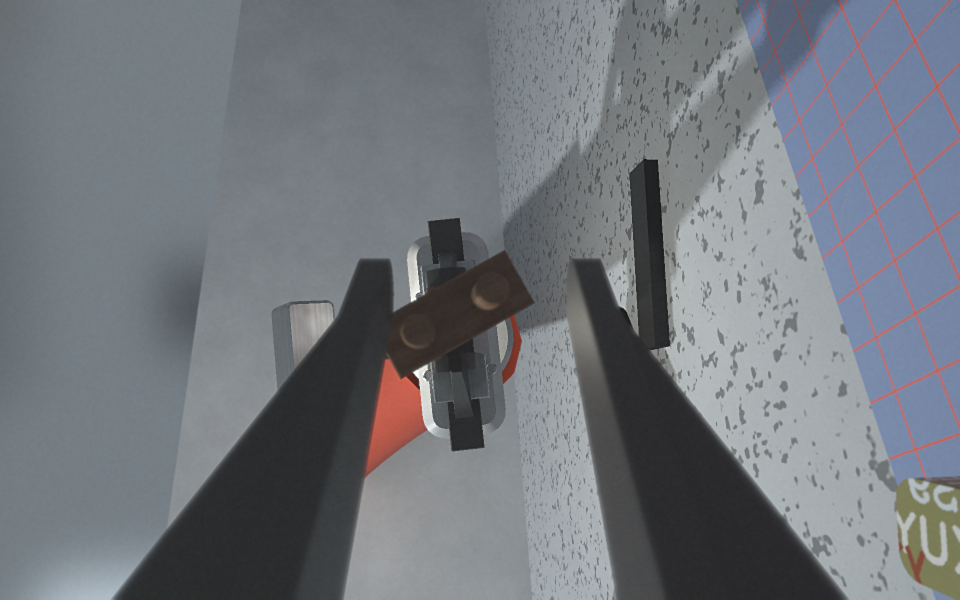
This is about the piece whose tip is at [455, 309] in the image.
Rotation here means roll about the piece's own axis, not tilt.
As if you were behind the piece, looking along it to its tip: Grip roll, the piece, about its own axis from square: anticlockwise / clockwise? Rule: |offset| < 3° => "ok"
Clockwise

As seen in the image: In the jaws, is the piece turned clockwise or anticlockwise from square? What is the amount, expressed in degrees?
23° anticlockwise
